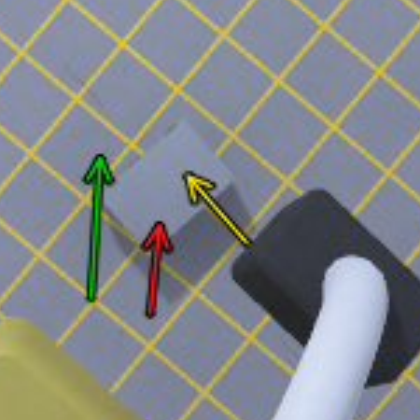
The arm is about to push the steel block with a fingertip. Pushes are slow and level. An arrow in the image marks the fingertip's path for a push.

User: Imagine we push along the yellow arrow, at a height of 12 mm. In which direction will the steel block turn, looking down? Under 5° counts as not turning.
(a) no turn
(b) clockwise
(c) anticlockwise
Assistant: c
